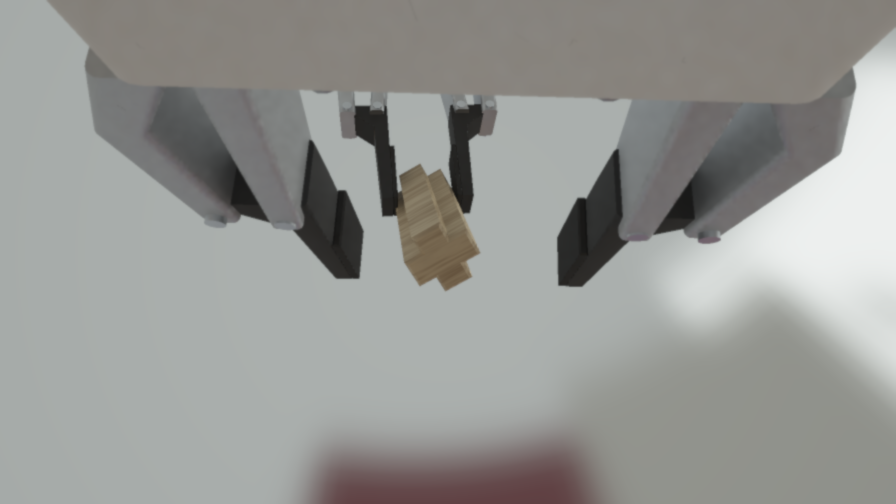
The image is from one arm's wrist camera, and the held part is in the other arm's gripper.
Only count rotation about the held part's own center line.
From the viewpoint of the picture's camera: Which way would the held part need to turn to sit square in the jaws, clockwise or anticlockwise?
clockwise
